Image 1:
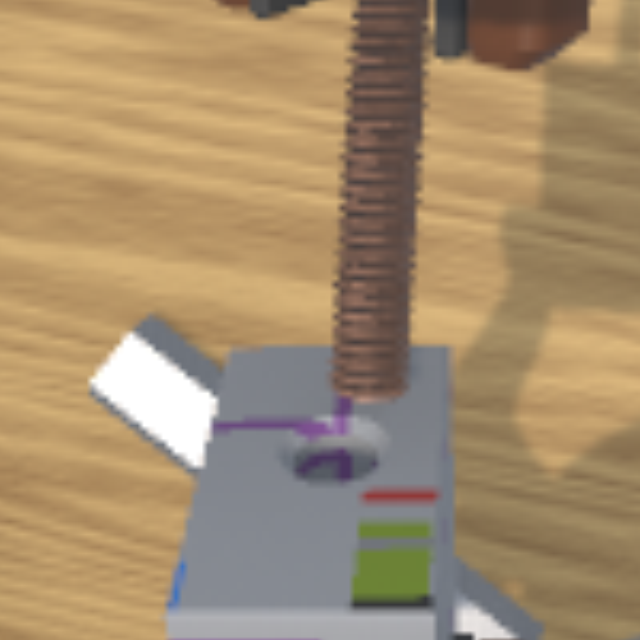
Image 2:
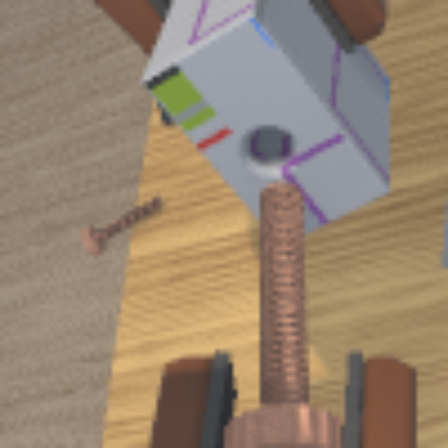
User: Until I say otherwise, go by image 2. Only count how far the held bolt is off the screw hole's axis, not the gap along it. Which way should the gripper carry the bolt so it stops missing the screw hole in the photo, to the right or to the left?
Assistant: It should carry it to the left.

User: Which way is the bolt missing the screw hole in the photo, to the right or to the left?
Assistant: It's missing it to the right.

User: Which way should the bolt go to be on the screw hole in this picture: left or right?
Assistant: left

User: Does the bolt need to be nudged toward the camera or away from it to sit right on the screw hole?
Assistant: Toward it

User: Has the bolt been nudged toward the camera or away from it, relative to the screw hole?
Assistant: Away from it

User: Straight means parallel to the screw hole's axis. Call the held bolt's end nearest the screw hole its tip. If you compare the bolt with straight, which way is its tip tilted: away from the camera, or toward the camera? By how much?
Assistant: Toward the camera, 15 degrees

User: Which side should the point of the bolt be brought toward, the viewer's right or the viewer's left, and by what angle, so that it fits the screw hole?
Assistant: The viewer's right, 7°

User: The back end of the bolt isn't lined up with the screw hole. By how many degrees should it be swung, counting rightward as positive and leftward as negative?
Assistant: -7°
